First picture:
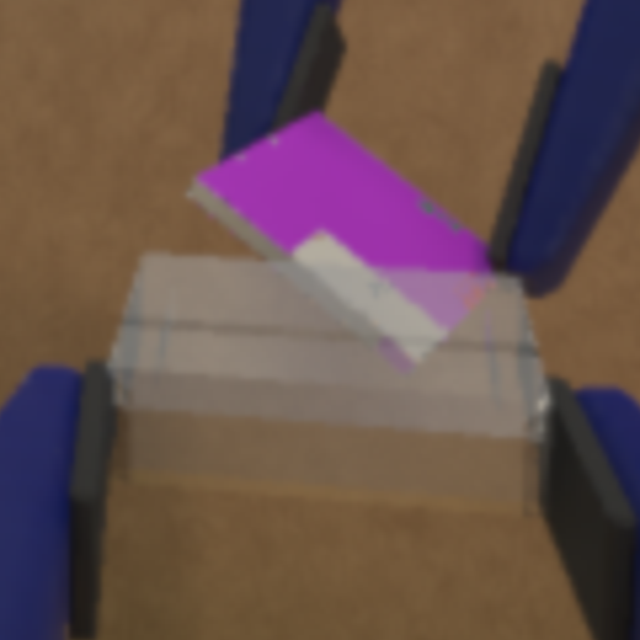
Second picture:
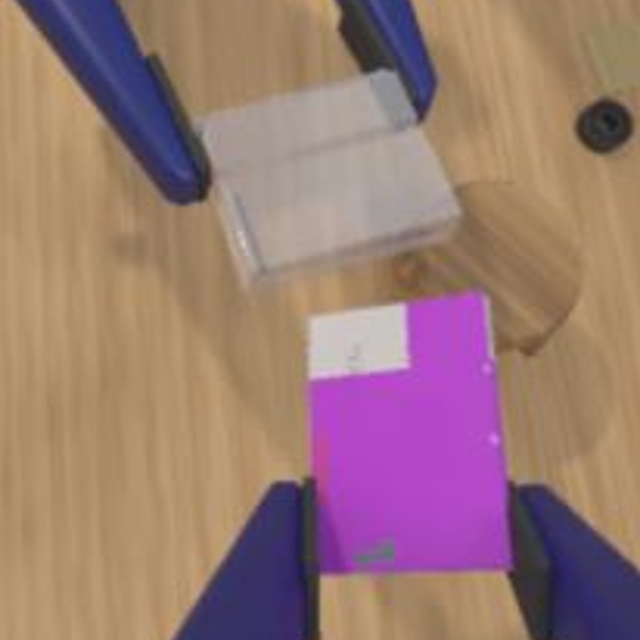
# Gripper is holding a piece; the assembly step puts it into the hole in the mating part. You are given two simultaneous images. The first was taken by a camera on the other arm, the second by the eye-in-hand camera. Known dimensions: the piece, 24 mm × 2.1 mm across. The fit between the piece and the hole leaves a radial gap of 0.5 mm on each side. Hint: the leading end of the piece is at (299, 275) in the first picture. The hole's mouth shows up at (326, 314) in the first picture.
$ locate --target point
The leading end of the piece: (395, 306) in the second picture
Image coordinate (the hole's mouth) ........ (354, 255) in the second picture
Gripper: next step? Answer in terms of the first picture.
Swing the piece's tail end 18° left and 3° toward the camera, pivoting on its leading end. Turn it 32° clockwise, as seen from its tail end. Move the piece 2 mm right. Then guide it straight in.
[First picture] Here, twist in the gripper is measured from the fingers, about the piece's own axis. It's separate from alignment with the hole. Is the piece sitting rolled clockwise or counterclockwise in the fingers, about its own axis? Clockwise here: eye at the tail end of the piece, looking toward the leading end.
counterclockwise
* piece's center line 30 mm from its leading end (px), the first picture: (401, 198)
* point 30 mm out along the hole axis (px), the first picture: (330, 197)
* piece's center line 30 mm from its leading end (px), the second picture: (410, 554)
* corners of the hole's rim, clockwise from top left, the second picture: (267, 274), (442, 226), (437, 236), (265, 283)
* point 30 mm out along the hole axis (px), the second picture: (445, 476)
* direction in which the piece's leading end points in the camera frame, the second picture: [0.03, -0.88, 0.48]
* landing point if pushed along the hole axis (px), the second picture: (371, 250)
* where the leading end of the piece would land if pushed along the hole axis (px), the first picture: (296, 311)
